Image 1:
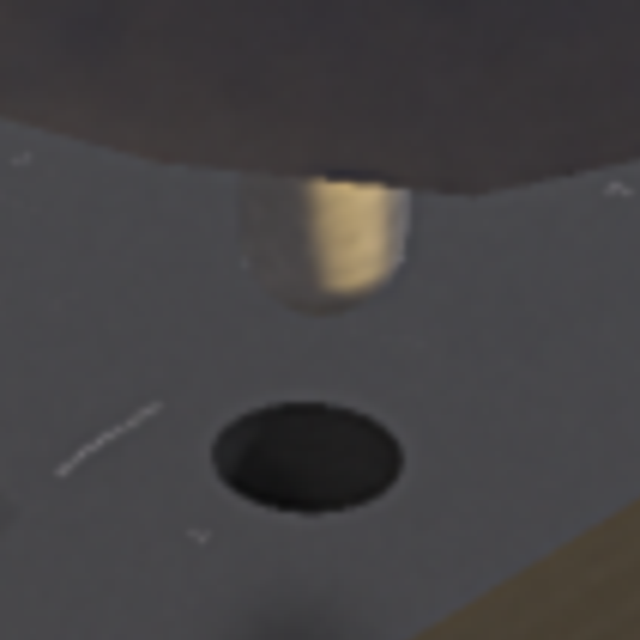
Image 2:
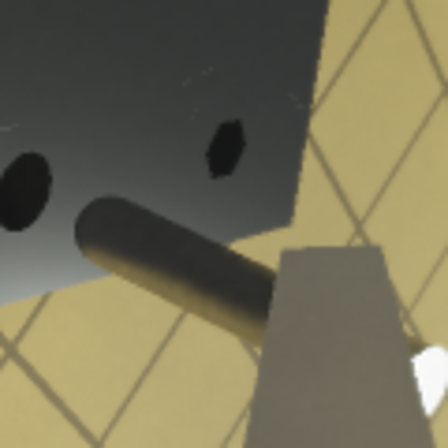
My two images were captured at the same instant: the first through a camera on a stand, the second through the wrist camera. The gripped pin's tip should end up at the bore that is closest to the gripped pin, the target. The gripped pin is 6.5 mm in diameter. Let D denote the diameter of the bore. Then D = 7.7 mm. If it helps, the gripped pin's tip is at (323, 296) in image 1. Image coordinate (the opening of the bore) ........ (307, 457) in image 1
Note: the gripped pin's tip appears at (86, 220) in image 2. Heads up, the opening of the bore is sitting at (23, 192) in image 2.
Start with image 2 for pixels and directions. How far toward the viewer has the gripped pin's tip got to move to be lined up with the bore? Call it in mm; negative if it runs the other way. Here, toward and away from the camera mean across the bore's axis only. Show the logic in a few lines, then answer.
Image 2: tip at (86, 220), bore at (23, 192)
Image 1: tip at (323, 296), bore at (307, 457)
Let g be the gap along the axis, d the offset away from image 2's camera, and s the offset downward in image 2
s ≈ 0.2 mm
In image 2 it looks 6.1 mm out along the axis: 0.78 g + 0.62 d = 6.1
In image 1 it looks 0.2 mm across the axis (right is positive): 0.91 d + 0.42 s = 0.2
Solving: g = 7.7 mm, d = 0.1 mm
Answer: 0.1
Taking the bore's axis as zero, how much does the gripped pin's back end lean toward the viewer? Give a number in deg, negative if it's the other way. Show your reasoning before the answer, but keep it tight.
If it were straight, the gripped pin would be seen about 54° from end-on
It's seen about 49° from end-on
Its back end leans 54 - 49 = 5° toward the viewer, so its tip points away from the viewer
Answer: 5
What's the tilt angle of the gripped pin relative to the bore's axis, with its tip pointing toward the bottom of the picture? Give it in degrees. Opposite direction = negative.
-4
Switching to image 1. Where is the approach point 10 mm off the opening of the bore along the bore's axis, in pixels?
(319, 244)
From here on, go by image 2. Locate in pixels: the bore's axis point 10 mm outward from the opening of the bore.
(105, 224)
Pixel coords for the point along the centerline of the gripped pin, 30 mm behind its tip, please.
(336, 343)
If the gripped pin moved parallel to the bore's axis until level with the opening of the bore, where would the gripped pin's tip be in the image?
(23, 195)
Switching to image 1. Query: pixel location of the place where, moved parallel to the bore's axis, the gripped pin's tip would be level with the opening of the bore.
(313, 459)
